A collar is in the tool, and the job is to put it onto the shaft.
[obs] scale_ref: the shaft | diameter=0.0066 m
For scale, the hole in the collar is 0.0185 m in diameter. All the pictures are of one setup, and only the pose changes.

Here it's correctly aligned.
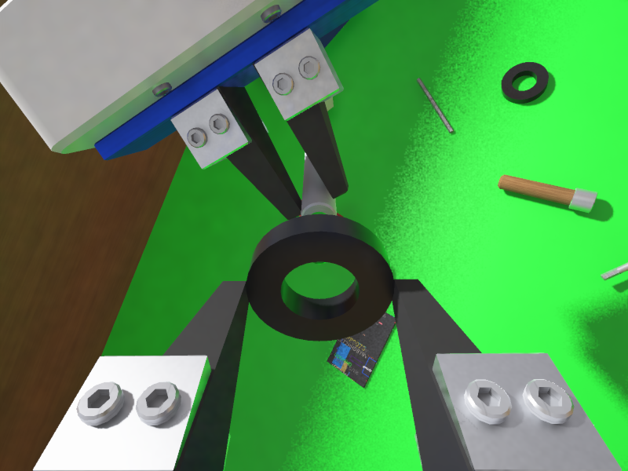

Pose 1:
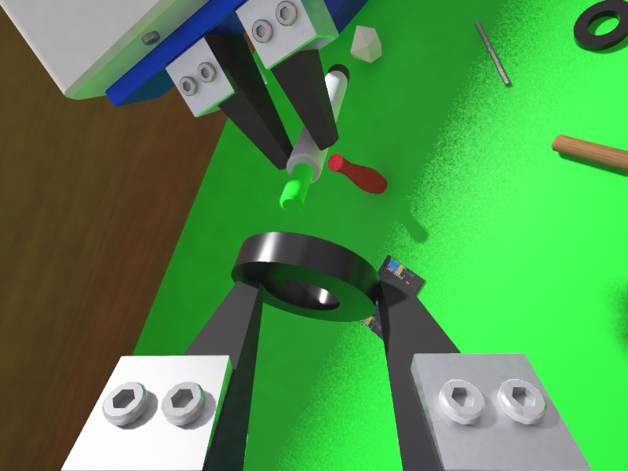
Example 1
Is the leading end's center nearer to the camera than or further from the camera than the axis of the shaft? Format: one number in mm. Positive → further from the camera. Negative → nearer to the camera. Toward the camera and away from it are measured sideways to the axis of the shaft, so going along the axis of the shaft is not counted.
2.4
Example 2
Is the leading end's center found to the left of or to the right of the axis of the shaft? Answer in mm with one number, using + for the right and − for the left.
9.5

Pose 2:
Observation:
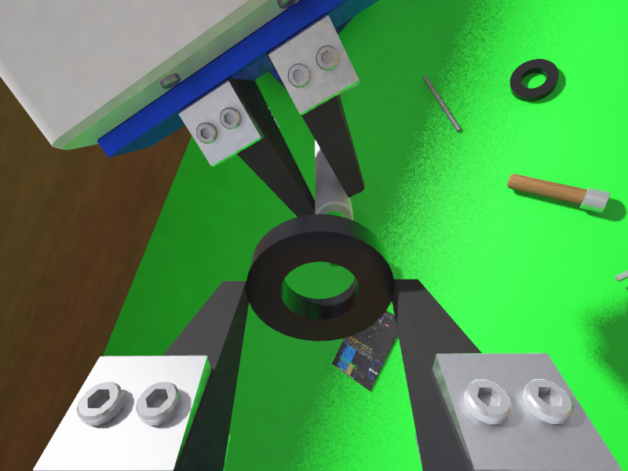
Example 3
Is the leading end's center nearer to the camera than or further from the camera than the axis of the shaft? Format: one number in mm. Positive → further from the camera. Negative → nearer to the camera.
2.7
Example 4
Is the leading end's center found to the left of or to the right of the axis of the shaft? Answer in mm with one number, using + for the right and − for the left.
-4.7

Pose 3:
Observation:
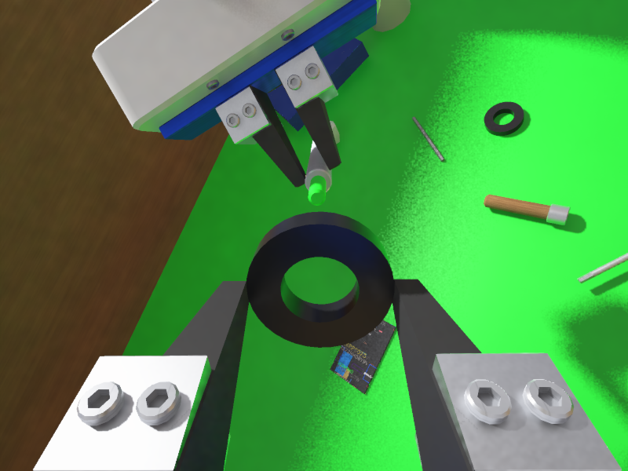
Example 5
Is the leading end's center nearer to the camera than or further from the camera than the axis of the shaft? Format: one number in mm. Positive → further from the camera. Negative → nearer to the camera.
2.4
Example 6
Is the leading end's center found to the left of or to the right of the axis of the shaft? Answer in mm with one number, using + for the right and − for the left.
2.6

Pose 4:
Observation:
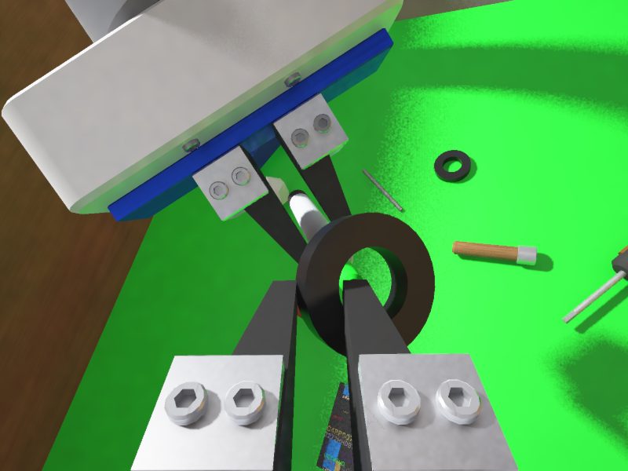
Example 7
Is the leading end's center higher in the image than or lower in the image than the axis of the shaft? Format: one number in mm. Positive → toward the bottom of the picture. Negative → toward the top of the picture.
-4.0
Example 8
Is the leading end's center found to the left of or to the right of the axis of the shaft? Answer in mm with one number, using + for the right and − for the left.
-0.3

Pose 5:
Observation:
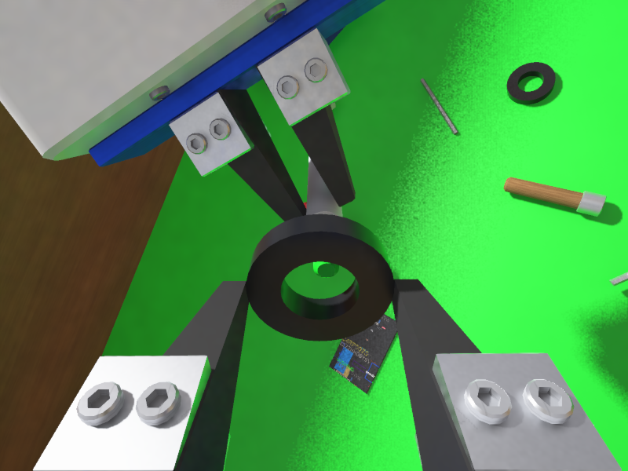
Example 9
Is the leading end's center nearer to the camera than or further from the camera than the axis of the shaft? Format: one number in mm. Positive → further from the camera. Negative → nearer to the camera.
0.4
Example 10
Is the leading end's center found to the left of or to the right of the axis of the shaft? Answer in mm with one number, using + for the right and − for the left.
-1.7

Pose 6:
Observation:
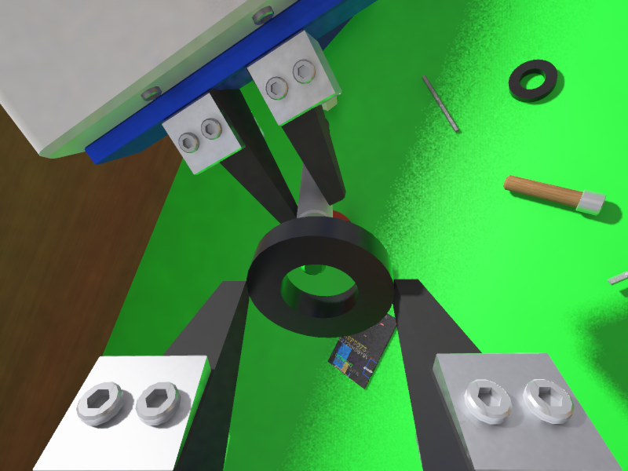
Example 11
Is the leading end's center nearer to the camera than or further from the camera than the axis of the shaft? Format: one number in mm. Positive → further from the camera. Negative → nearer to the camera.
-0.9
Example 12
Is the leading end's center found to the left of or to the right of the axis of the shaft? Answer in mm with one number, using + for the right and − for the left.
2.2

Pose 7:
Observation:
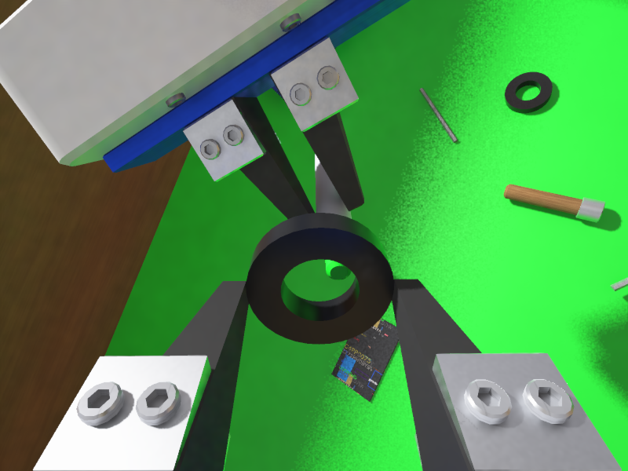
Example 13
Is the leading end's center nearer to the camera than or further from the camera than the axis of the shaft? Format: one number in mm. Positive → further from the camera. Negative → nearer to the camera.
-1.0
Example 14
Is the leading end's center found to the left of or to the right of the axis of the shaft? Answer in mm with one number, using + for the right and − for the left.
-5.0
